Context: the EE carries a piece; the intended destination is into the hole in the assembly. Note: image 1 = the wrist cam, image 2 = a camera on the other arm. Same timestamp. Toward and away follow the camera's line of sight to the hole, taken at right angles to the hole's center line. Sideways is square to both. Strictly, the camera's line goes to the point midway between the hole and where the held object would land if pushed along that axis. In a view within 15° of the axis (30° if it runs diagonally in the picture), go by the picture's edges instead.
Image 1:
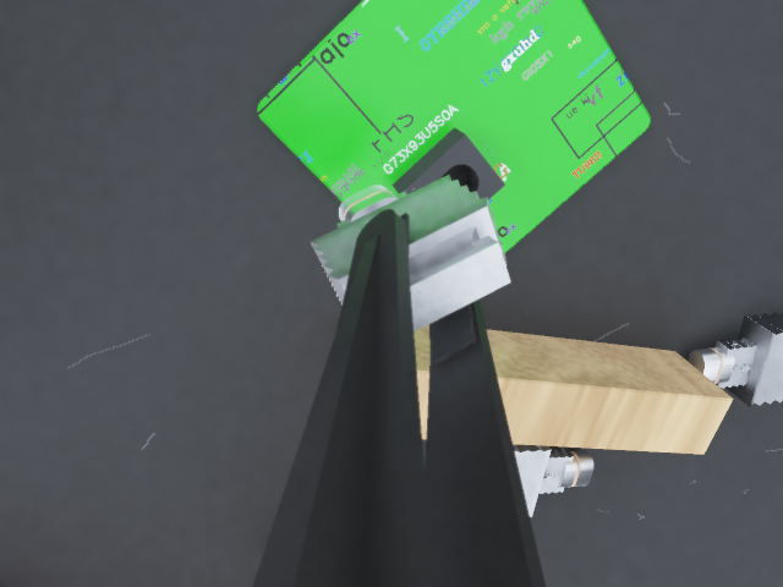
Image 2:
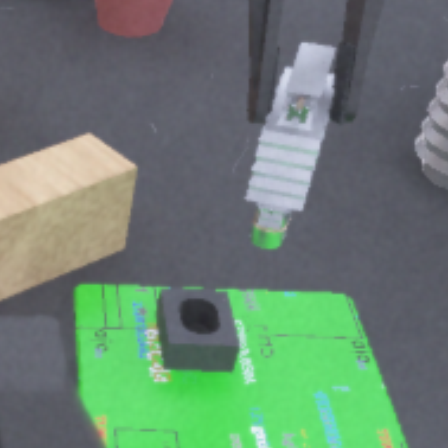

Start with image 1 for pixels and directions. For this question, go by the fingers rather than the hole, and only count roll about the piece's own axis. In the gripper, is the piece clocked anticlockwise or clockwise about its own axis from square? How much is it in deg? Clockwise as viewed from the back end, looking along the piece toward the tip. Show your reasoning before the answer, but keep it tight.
Across its tip, its midline runs from [341, 219] to [389, 195]
Square in the fingers, that would run from [346, 226] to [384, 188]
So it's rolled about 21° clockwise
=> Clockwise, 21°
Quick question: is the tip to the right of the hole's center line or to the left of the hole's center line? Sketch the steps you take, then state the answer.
Tip at [365, 207], hole at [453, 189]
Gap along the axis ≈ 15.2 mm
Pushed straight in, it lands at [355, 190]
Its miss has a component of 98.0 px to the left
Scale that way ≈ 3.56 px/mm
Offset = 98.0 / 3.56 = 27.5 mm
=> Left
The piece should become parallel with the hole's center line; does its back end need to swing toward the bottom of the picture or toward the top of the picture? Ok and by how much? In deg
Down, 1°
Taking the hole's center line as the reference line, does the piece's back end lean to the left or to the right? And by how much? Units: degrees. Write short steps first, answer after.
Tip at [365, 207]
50 mm back along its center line: [438, 286]
If it were straight, that would be at [415, 293]
The difference has a component of 23.0 px to the right
At about 5.54 px/mm, that's 23.0 / 5.54 = 4.2 mm
Its back end leans asin(4.2 / 50) = 5° that way, so its tip points to the left
=> Right, 5°
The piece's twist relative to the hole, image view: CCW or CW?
CW
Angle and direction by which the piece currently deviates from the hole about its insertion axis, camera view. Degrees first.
20° clockwise
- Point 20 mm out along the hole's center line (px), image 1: [477, 211]
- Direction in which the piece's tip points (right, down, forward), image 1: [-0.30, -0.40, 0.87]
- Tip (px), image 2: [267, 233]
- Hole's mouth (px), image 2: [199, 315]
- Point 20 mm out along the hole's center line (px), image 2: [212, 260]
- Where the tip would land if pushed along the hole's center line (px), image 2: [255, 274]
